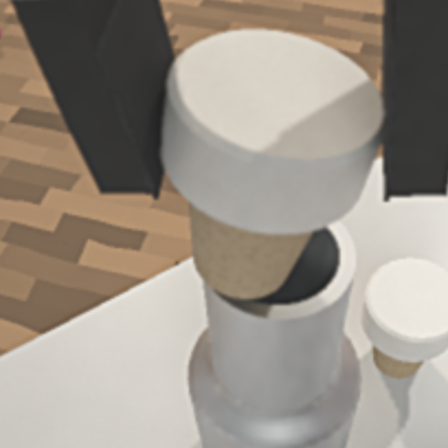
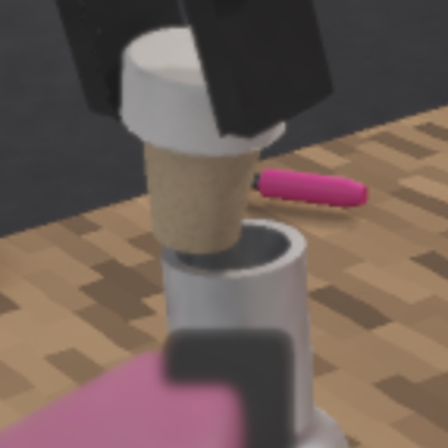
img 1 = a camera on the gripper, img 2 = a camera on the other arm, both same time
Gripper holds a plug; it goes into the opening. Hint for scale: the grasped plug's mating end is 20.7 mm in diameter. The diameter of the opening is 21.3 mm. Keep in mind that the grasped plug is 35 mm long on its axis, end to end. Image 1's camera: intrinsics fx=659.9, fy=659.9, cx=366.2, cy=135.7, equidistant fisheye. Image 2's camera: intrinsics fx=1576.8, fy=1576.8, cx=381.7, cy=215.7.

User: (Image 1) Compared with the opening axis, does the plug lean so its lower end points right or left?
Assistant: left

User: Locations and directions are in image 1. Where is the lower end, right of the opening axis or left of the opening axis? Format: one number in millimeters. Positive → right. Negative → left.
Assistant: -6

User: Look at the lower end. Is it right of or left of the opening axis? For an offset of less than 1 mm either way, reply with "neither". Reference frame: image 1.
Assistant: left

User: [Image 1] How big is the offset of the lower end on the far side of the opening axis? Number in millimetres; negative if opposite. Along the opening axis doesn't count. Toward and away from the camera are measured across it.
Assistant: -3

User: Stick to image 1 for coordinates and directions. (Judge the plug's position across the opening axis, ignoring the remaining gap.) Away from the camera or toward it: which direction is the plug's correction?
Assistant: Away from the camera.
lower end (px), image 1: (241, 258)
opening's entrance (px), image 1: (278, 253)
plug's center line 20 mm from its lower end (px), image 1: (261, 170)
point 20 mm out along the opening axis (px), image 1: (281, 169)
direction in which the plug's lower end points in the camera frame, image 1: [-0.27, 0.75, 0.60]
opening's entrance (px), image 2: (233, 246)
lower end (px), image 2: (195, 232)
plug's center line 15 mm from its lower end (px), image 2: (201, 159)
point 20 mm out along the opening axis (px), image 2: (225, 144)
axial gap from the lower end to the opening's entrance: 3 mm
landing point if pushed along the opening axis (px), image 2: (197, 244)
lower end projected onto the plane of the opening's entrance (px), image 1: (241, 267)
